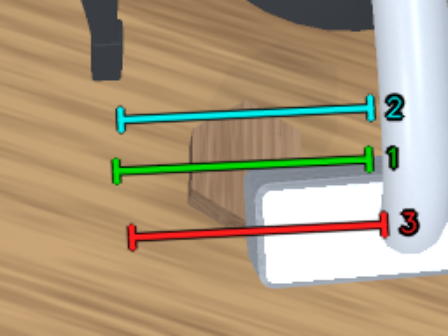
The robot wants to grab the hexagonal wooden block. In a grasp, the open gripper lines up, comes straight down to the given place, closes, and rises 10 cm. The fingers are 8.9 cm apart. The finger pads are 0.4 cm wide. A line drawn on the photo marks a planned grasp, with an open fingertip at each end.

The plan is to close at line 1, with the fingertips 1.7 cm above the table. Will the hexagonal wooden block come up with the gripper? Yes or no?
Yes
